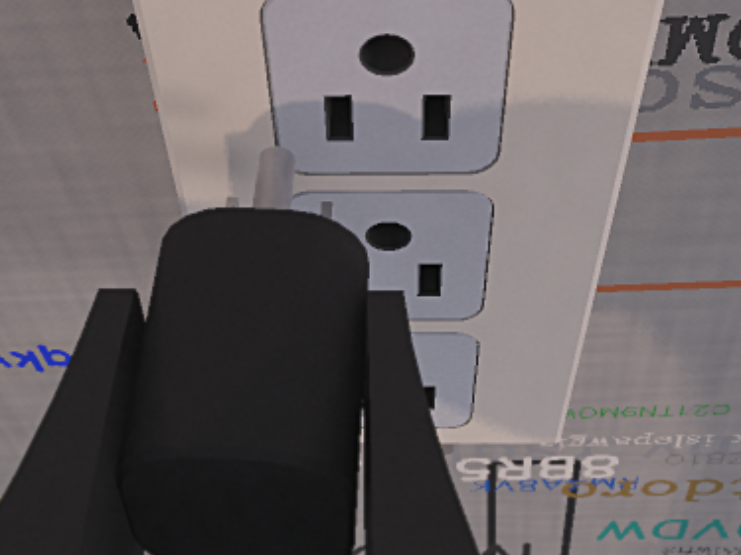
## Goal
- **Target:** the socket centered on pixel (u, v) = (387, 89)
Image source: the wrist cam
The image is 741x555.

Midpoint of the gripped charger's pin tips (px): (279, 187)
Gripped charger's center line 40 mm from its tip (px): (246, 454)
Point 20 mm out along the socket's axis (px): (386, 210)
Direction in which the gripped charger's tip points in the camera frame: [0.06, -0.79, 0.61]
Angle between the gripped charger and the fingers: 3.7 degrees
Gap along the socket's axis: 7 mm
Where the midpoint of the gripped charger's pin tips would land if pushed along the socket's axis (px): (282, 149)

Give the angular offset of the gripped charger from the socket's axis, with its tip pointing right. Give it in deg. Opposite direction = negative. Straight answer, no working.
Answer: 1.8

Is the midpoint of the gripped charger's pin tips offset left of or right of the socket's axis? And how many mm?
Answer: Left, 13 mm

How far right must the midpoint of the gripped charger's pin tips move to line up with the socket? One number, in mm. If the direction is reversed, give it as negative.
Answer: 13

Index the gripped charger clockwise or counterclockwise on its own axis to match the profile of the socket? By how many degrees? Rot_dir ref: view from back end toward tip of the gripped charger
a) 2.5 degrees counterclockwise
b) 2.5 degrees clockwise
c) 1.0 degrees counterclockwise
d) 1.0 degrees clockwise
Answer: a

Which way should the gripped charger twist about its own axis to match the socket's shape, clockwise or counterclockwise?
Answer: Counterclockwise

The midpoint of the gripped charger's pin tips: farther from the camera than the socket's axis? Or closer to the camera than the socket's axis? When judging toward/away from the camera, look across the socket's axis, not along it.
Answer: Farther

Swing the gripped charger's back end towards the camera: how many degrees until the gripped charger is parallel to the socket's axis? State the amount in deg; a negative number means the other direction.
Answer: -1.1
